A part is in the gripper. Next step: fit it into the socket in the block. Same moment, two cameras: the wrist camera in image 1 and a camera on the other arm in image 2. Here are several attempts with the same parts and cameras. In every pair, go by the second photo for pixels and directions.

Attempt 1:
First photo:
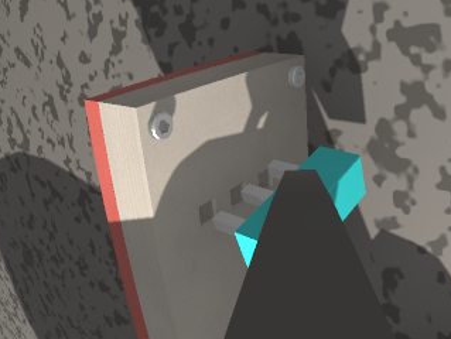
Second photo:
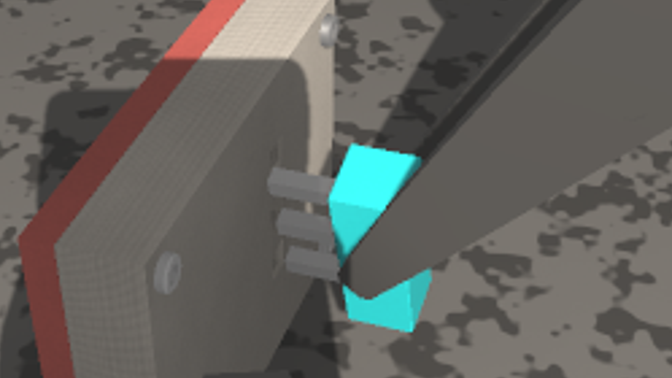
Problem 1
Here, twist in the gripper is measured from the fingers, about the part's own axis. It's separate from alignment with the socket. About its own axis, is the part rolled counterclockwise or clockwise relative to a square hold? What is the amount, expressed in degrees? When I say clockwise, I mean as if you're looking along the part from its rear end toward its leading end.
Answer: 16 degrees counterclockwise

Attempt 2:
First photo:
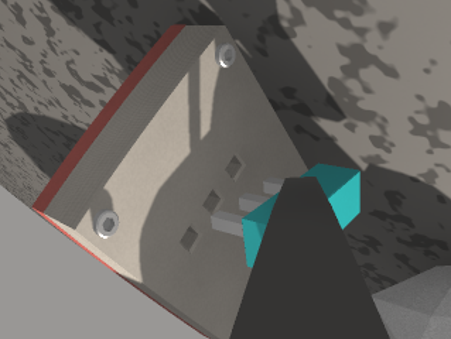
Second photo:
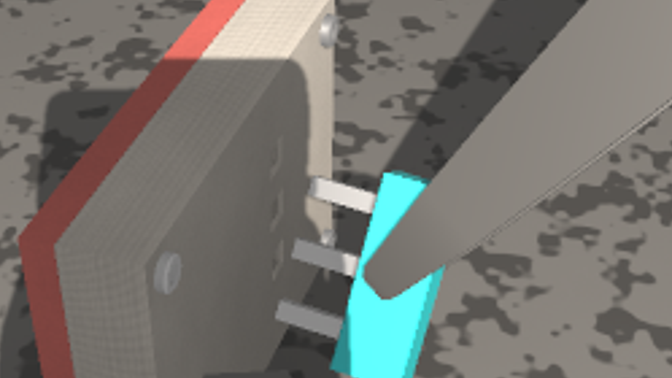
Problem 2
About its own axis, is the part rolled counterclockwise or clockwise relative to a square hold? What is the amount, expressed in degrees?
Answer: 0 degrees

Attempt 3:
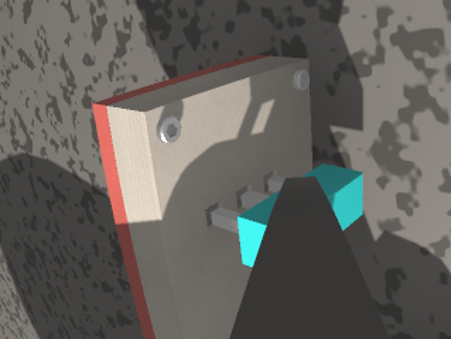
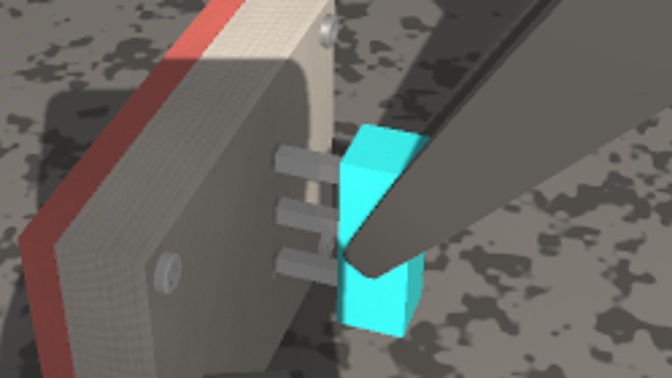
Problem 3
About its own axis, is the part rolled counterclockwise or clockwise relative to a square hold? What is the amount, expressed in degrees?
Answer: 0 degrees

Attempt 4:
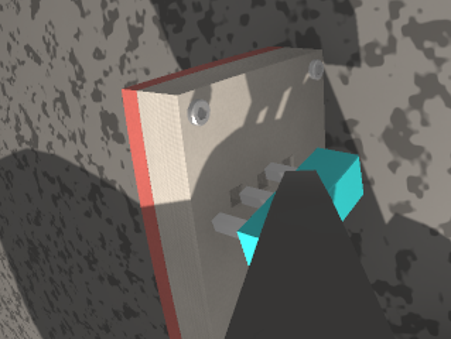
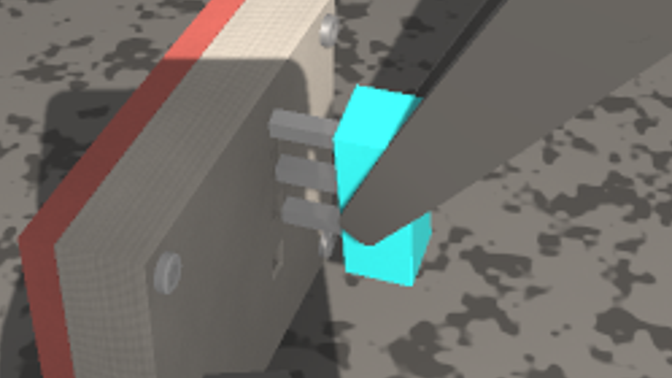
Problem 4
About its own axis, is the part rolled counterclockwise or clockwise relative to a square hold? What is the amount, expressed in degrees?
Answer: 14 degrees counterclockwise

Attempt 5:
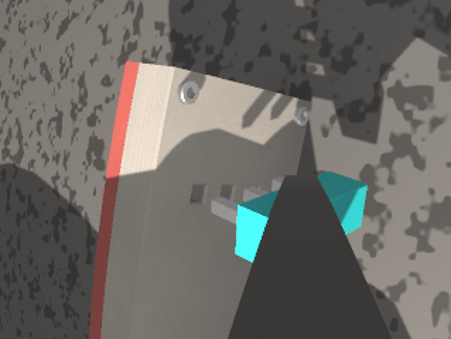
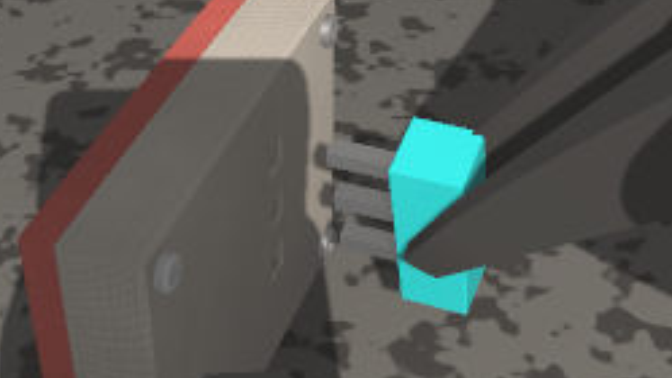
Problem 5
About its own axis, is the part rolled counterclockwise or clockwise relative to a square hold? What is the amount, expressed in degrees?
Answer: 7 degrees clockwise
